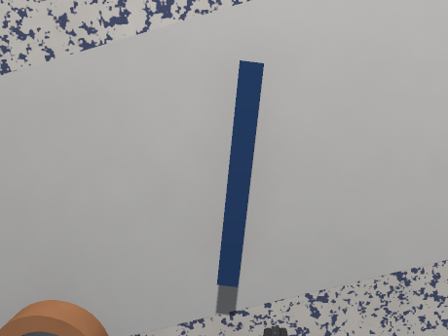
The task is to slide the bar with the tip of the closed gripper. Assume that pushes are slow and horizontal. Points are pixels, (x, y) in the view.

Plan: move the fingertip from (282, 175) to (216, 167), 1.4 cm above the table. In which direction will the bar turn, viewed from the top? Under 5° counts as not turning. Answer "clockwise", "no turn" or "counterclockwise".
counterclockwise
